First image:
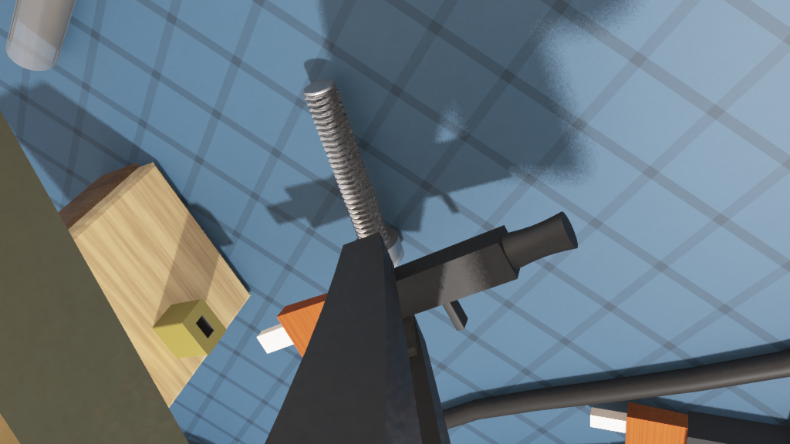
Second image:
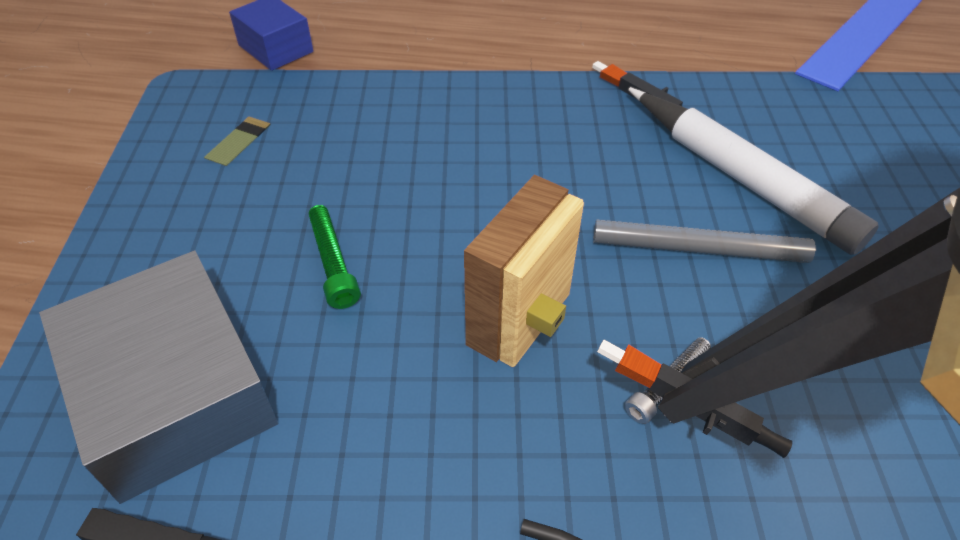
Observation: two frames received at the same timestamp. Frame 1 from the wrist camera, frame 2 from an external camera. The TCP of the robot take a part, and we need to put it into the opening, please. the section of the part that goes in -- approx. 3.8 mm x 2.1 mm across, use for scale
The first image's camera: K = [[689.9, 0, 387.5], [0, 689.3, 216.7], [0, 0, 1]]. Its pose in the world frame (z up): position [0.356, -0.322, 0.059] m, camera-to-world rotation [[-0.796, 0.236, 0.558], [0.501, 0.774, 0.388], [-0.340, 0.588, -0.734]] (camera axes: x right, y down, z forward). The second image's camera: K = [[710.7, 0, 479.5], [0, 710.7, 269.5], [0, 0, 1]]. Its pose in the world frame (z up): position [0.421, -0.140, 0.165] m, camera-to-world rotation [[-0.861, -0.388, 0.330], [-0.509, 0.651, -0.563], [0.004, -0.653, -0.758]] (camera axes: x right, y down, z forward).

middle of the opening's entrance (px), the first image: (205, 326)
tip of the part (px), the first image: (264, 342)
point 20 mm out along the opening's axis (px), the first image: (278, 315)
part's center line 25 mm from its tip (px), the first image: (373, 302)
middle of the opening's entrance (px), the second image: (558, 321)
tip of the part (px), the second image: (600, 345)
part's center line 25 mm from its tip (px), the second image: (675, 387)
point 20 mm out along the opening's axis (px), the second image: (614, 350)
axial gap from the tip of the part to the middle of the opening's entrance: 16.2 mm
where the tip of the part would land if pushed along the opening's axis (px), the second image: (554, 321)
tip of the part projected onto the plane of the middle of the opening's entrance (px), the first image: (205, 350)
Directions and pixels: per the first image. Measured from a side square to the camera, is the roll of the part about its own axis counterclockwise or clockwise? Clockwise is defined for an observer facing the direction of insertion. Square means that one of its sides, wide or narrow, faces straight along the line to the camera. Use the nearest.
counterclockwise
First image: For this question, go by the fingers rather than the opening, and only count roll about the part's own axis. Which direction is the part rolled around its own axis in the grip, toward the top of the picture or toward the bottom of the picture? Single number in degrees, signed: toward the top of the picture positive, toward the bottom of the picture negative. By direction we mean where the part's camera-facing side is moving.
0
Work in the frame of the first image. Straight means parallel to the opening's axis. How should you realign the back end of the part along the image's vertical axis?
Tilt it down
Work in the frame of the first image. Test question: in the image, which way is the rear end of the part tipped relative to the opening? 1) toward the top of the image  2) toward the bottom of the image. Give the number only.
1
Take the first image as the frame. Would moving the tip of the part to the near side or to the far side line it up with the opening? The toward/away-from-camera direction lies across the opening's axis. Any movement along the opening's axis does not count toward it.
far side
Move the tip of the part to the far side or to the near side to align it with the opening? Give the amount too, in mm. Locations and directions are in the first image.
0.7 mm to the far side
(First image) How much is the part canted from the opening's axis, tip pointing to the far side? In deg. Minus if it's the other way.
-5
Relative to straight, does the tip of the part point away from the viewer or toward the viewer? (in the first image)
toward
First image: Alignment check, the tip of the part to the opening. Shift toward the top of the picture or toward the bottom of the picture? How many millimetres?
4.6 mm up
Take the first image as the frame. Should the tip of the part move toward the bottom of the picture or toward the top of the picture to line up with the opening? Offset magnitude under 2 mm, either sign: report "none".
up
